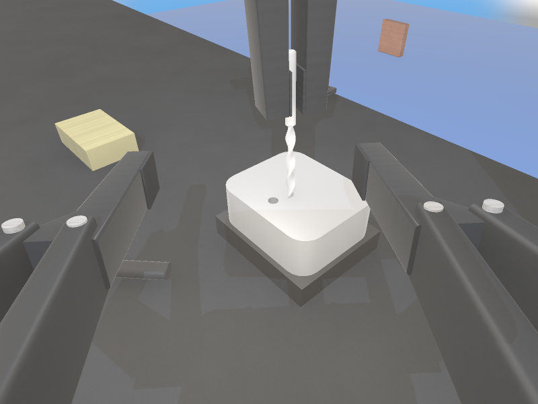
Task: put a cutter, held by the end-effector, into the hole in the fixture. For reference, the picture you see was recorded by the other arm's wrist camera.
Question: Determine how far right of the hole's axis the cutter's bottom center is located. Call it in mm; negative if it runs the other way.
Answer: 8
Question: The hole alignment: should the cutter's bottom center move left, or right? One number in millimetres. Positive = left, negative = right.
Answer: 8
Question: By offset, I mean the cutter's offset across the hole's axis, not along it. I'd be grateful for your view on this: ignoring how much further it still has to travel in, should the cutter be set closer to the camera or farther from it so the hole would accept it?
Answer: closer
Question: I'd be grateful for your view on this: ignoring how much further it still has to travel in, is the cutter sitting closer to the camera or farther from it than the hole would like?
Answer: farther
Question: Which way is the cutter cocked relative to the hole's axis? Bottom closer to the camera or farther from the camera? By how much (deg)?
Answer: Closer, 1.9°
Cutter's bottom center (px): (290, 196)
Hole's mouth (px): (273, 200)
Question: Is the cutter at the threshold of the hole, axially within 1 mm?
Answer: Yes
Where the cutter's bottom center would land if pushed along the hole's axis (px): (290, 196)
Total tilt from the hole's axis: 2.4°
